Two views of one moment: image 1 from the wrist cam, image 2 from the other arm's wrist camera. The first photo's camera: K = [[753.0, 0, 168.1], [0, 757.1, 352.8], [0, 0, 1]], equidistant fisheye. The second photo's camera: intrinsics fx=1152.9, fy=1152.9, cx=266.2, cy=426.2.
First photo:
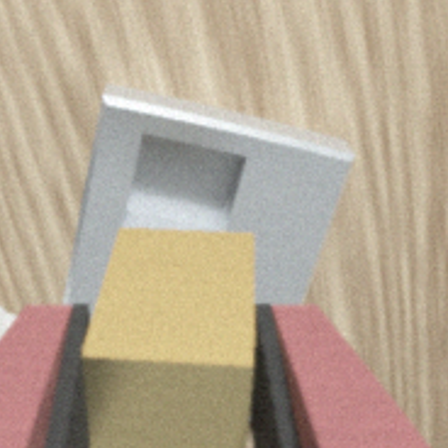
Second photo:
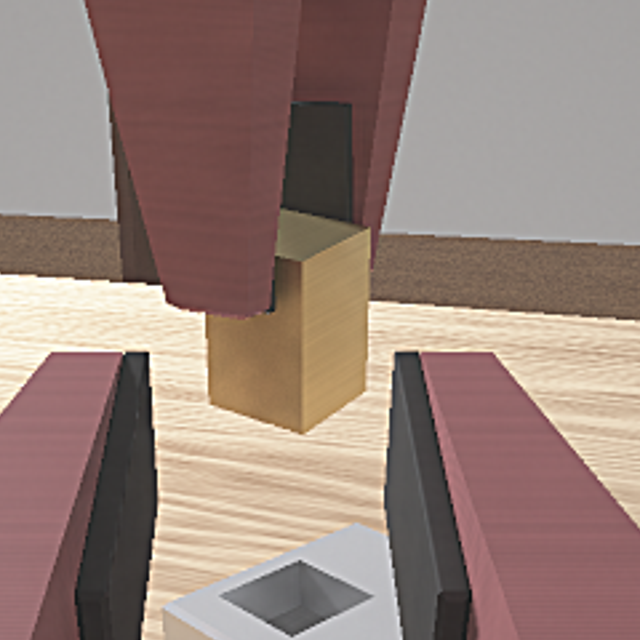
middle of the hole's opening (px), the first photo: [183, 193]
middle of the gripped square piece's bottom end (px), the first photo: [186, 286]
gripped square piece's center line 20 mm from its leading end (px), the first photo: [175, 360]
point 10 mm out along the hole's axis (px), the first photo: [183, 210]
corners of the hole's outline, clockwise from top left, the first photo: [143, 133], [247, 156], [220, 249], [121, 229]
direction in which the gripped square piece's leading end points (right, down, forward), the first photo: [0.10, -0.63, 0.77]
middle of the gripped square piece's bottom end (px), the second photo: [288, 397]
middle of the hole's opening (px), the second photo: [295, 596]
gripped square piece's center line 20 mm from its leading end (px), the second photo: [287, 303]
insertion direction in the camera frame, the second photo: [0.03, 0.94, 0.35]
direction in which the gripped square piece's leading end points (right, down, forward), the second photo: [0.02, 0.88, 0.47]
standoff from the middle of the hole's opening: 44 mm
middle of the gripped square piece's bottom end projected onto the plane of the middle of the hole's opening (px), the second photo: [294, 596]
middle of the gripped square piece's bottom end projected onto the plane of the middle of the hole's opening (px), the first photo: [182, 191]
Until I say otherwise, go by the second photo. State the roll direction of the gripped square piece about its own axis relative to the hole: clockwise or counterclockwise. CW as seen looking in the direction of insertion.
counterclockwise
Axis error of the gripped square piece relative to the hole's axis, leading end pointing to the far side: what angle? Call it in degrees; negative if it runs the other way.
+8
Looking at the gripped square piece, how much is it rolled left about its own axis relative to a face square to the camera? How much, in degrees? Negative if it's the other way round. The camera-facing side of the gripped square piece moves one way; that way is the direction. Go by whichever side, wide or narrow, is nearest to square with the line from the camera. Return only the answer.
+35
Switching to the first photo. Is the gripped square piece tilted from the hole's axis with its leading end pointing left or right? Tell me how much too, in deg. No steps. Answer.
6 degrees right
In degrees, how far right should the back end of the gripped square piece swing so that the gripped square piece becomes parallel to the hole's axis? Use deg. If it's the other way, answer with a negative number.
+6
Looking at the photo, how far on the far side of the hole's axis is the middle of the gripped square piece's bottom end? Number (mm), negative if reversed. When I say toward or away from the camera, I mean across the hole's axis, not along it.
0
